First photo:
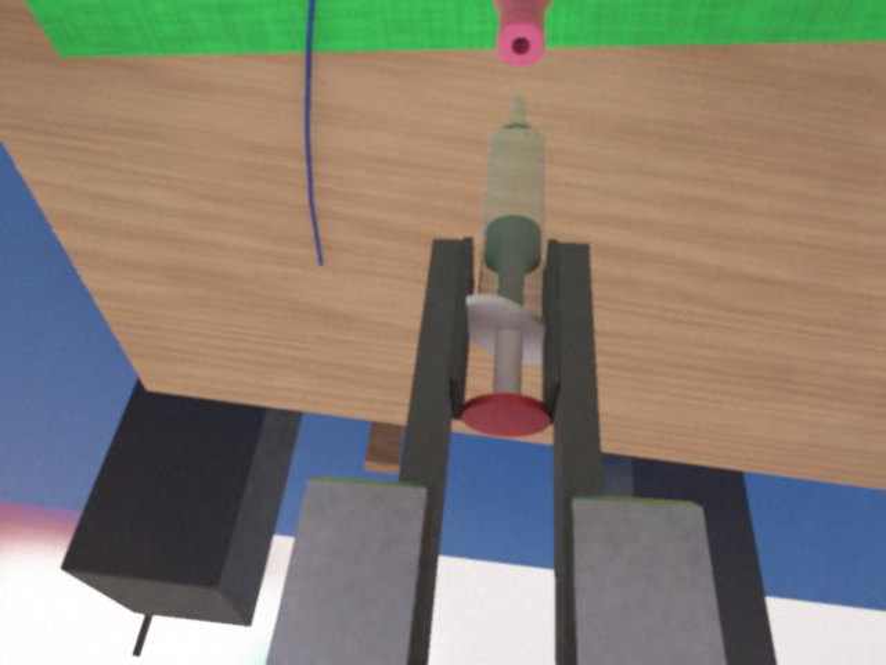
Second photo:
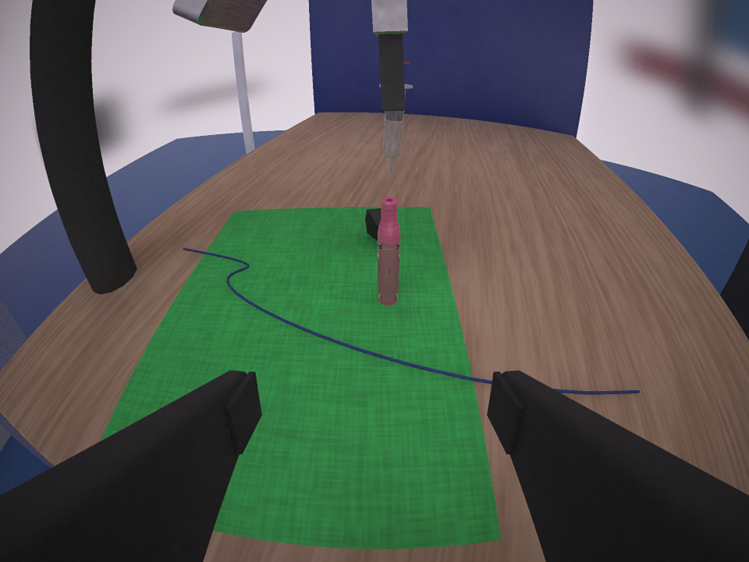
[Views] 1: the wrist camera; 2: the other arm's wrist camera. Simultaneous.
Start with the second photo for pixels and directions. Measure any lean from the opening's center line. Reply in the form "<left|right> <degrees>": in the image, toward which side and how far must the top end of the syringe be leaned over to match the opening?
left 3.4
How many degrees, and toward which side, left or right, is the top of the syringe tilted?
3.4 degrees, right
